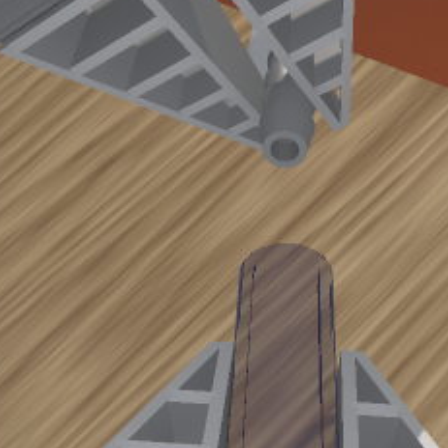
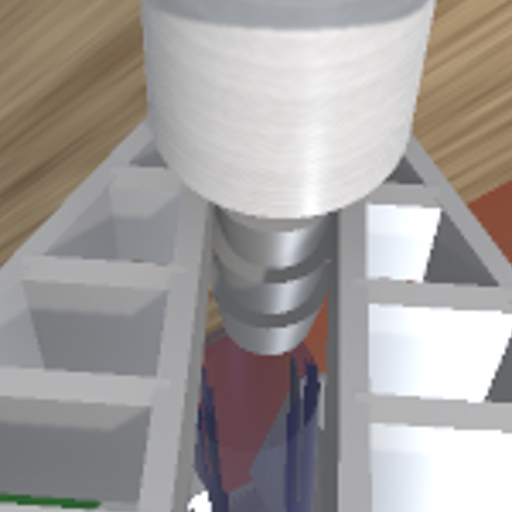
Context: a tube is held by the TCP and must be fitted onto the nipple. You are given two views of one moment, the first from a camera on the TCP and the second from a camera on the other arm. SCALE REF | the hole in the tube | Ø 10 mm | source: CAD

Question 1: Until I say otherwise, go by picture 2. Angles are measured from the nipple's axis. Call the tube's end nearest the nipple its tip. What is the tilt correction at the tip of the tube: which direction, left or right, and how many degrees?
Right, 2°
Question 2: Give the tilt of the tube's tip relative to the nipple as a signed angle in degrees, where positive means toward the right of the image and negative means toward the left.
-2°
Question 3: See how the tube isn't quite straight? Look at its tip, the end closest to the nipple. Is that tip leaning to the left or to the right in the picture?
Left
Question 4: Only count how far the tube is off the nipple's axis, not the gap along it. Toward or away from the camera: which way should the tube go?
Toward the camera
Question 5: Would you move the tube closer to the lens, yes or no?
Yes
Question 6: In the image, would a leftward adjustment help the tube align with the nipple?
No
